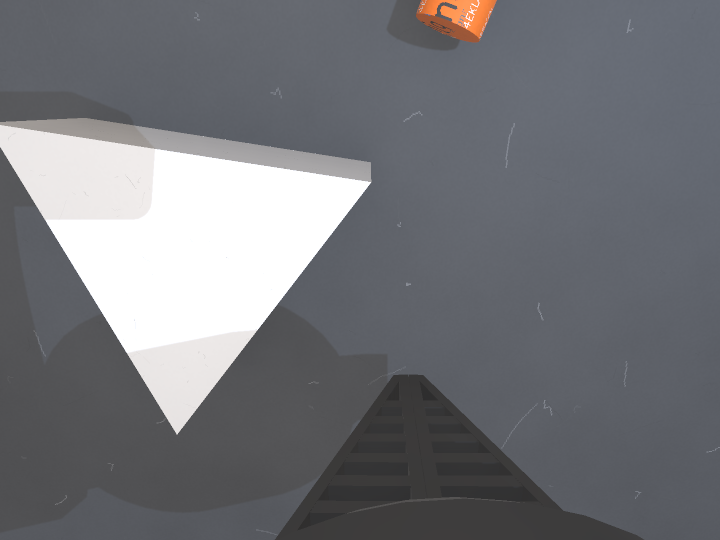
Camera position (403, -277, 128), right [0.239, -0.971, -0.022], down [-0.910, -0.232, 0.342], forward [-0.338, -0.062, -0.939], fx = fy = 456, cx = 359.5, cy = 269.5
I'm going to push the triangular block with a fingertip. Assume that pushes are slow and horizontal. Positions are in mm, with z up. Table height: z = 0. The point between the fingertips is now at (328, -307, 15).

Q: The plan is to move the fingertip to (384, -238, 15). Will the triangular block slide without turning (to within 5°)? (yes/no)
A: no

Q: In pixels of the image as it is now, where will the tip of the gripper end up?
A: (193, 141)
